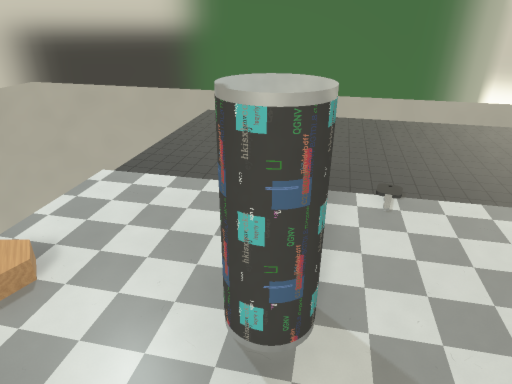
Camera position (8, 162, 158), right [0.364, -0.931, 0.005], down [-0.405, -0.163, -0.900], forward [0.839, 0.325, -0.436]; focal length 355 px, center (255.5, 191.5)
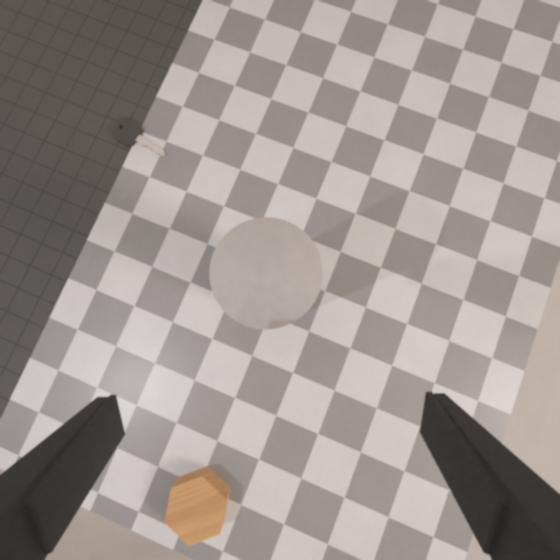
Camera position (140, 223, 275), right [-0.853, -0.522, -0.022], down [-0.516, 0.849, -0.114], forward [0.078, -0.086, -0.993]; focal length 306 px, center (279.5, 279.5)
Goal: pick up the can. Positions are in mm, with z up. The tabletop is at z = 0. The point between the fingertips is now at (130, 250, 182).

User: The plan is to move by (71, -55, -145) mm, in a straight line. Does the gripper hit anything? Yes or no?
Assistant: Yes

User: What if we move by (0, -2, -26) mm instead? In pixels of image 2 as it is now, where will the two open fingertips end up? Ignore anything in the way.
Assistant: (161, 386) and (394, 384)

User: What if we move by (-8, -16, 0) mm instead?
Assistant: (172, 380) and (471, 377)
